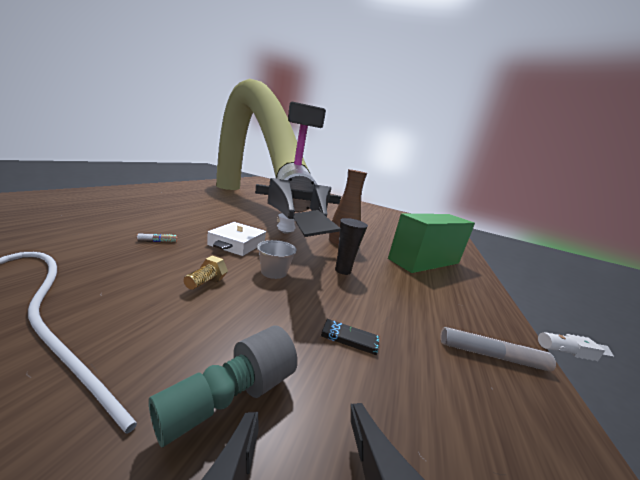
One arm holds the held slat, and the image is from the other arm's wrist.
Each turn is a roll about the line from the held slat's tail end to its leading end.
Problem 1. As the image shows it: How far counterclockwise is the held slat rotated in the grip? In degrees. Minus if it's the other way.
15

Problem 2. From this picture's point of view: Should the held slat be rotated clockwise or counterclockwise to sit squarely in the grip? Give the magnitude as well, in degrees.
15 degrees clockwise

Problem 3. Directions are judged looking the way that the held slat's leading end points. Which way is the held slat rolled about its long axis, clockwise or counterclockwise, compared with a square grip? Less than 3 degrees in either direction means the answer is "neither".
clockwise

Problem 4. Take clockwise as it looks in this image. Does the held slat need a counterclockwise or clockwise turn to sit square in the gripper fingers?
clockwise
